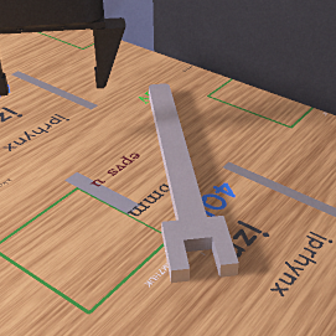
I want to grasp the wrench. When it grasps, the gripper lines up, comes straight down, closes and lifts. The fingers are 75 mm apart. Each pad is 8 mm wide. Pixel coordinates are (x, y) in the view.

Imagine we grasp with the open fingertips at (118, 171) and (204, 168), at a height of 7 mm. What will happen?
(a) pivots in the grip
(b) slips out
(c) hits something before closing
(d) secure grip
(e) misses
d
